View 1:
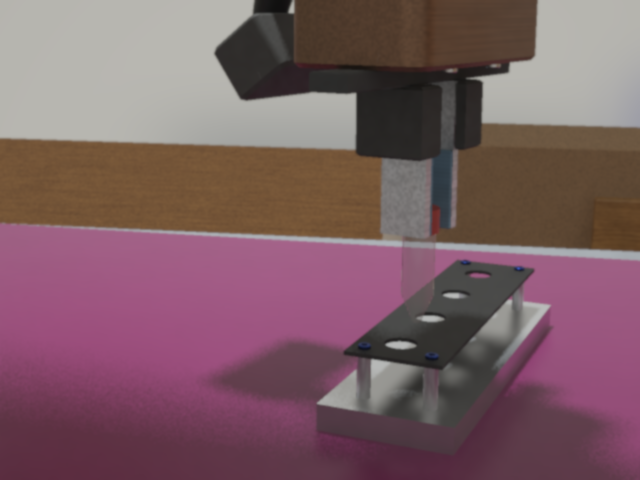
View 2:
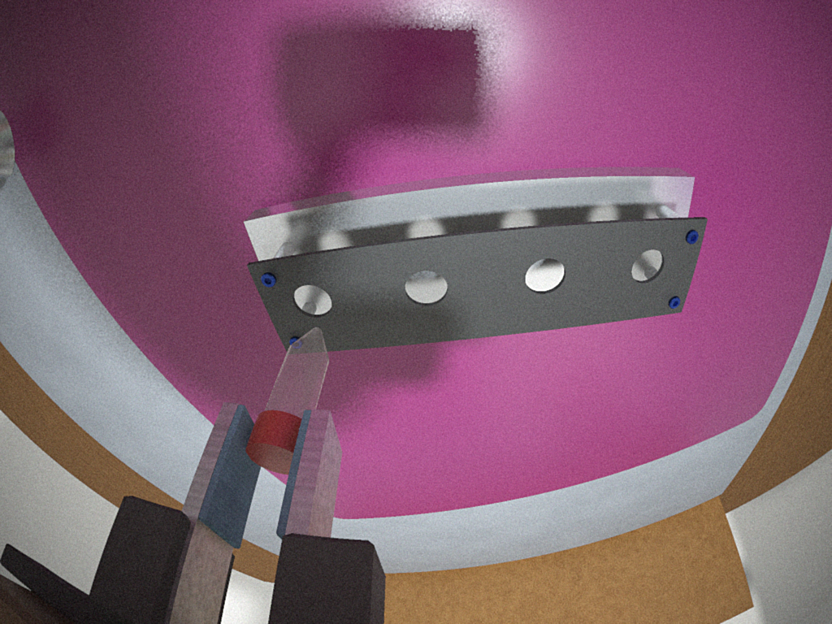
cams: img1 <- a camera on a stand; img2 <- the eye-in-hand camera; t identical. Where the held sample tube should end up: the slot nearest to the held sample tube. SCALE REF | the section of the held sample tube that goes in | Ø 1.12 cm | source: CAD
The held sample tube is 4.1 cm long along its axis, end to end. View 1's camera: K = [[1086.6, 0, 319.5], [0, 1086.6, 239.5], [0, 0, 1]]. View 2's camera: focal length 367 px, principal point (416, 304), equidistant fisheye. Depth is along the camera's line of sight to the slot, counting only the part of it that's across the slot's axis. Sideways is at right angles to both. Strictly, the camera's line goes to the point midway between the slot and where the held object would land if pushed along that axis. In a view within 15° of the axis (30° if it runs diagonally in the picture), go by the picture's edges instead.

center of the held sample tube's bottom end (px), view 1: (416, 321)
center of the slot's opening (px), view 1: (401, 343)
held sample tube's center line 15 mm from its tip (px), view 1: (417, 280)
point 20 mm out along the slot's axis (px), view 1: (402, 288)
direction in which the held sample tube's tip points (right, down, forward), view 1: [-0.01, 0.97, 0.25]
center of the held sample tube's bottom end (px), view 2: (317, 331)
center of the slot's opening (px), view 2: (312, 301)
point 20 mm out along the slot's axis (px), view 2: (293, 349)
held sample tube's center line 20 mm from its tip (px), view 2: (298, 385)
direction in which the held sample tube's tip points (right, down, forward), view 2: [0.03, -0.61, 0.79]
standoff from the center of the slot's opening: 7.9 mm
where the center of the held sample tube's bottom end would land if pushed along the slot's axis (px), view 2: (323, 313)
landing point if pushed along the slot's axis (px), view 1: (415, 343)
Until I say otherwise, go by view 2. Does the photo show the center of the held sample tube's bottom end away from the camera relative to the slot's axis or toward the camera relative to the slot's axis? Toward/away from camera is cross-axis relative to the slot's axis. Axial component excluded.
away
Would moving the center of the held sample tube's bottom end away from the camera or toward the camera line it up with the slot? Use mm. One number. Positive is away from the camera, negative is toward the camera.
-2.8
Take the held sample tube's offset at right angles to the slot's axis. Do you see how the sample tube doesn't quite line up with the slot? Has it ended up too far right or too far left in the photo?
It's ended up too far right.
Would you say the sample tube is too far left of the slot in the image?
No
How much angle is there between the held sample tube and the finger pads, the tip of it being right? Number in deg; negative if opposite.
2
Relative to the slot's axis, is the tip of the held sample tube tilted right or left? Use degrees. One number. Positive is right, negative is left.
1
